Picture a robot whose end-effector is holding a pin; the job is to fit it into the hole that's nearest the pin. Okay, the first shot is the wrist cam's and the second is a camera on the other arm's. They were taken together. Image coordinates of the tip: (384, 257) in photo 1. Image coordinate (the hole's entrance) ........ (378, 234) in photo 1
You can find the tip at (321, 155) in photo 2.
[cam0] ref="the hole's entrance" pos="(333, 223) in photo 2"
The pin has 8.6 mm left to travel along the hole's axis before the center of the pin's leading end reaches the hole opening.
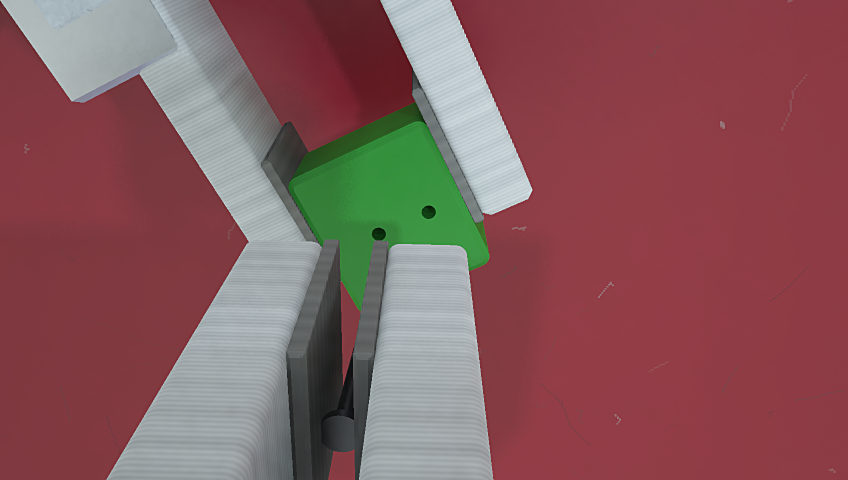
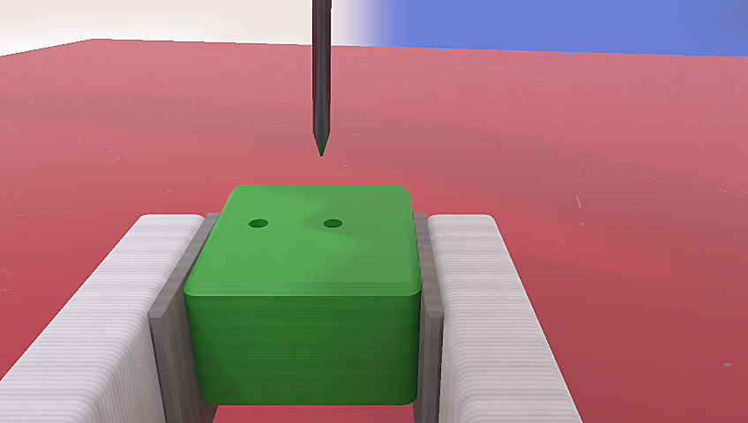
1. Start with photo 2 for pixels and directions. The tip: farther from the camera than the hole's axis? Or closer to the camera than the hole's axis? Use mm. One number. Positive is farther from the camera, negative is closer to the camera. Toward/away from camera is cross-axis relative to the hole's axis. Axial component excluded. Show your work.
Photo 2: tip at (321, 155), hole at (333, 223)
Photo 1: tip at (384, 257), hole at (378, 234)
Let g be the gap along the axis, d the offset away from photo 2's camera, and s the offset to the right in photo 2
s ≈ -1.1 mm
In photo 2 it looks 8.1 mm out along the axis: 0.89 g + 0.46 d = 8.1
In photo 1 it looks 1.5 mm across the axis (right is positive): 0.65 d - 0.76 s = 1.5
Solving: g = 8.6 mm, d = 1.0 mm
=> 1.0

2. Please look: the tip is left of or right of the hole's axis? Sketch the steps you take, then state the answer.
Tip at (321, 155), hole at (333, 223)
Gap along the axis ≈ 8.6 mm
Pushed straight in, it lands at (323, 219)
Its miss has a component of 8.9 px left
Scale that way ≈ 8.04 px/mm
Offset = 8.9 / 8.04 = 1.1 mm
=> left

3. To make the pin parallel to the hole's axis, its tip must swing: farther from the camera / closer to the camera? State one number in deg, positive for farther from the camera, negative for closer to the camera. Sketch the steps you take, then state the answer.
Tip at (321, 155)
10 mm back along its center line: (321, 73)
If it were straight, that would be at (318, 72)
The difference has a component of 0.5 px closer to the camera
At about 2.14 px/mm, that's 0.5 / 2.14 = 0.2 mm
Its tail end leans asin(0.2 / 10) = 1° that way, so its tip points farther from the camera
=> -1
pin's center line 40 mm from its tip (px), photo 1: (344, 417)
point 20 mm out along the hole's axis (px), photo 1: (369, 289)
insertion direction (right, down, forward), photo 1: [0.01, -0.40, 0.92]
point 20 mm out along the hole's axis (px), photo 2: (327, 61)
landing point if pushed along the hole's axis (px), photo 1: (387, 236)

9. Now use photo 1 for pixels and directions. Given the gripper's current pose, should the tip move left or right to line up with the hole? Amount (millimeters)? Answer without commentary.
left, 1.5 mm
